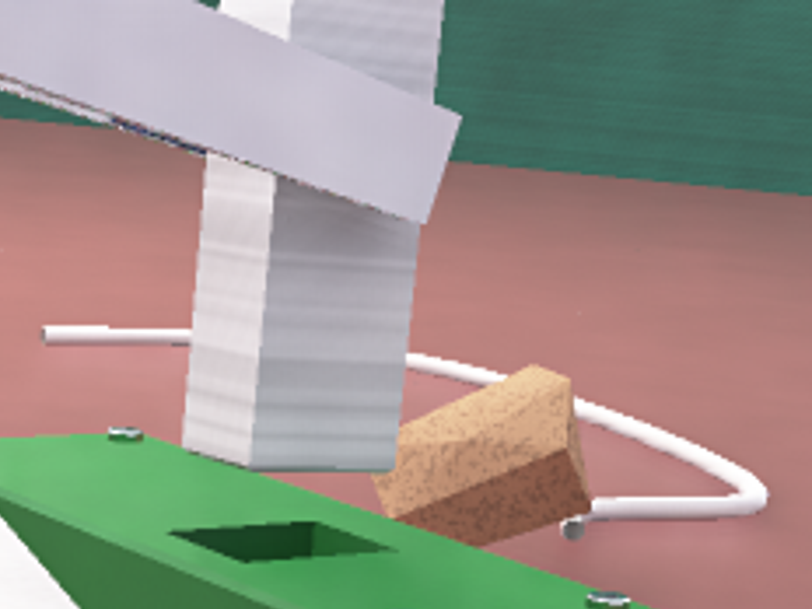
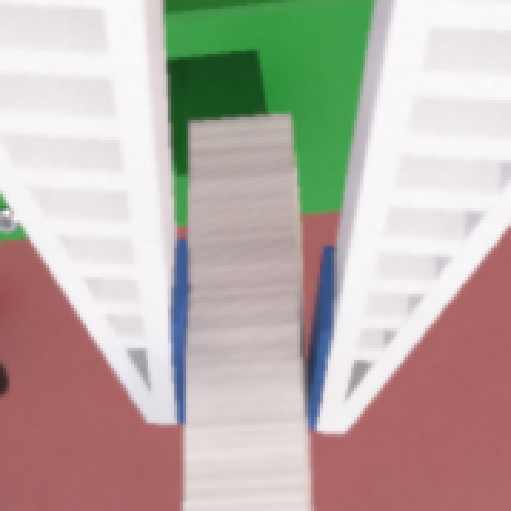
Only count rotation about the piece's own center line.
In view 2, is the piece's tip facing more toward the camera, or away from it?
away
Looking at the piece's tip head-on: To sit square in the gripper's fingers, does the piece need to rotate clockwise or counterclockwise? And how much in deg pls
7° counterclockwise
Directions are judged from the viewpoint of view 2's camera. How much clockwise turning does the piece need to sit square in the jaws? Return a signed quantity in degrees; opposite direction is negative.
7
